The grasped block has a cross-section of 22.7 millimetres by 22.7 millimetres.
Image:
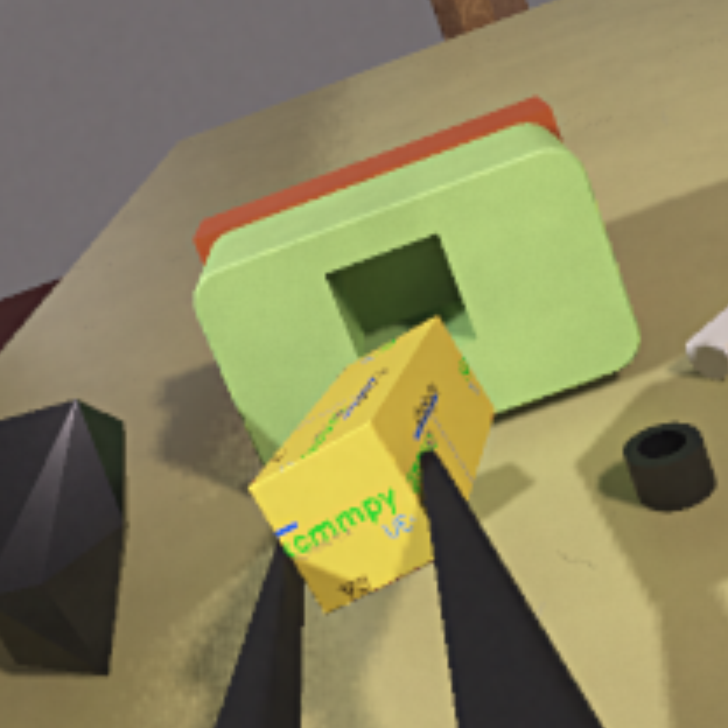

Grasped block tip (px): (420, 387)
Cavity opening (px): (401, 307)
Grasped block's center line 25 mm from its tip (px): (398, 427)
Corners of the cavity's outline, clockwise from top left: (324, 274), (437, 232), (477, 339), (366, 379)
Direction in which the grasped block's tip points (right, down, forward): [0.24, -0.13, 0.96]
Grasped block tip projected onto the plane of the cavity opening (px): (406, 308)
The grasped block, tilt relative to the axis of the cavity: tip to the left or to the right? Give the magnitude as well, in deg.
12 degrees right
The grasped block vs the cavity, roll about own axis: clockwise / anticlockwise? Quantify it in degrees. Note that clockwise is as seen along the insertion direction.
12 degrees anticlockwise
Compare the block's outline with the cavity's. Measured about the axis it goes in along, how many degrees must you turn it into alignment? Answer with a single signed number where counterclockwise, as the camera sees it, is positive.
-12 degrees
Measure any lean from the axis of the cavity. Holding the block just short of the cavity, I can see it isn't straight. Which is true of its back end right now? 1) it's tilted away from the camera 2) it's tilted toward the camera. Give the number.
2
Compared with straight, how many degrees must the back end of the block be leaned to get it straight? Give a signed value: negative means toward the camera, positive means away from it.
+8°
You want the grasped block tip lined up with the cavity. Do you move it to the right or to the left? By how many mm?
1.0 mm left
